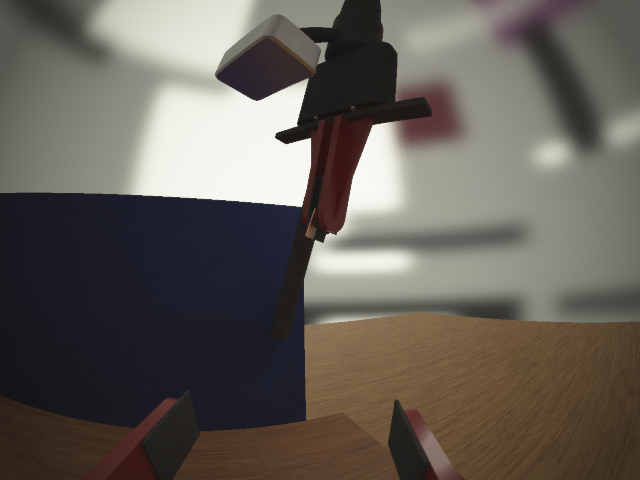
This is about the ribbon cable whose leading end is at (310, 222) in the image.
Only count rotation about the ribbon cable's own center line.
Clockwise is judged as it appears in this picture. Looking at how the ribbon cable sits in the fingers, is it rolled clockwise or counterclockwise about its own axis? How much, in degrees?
clockwise, 9°
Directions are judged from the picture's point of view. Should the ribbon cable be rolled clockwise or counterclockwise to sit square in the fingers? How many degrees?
counterclockwise, 9°
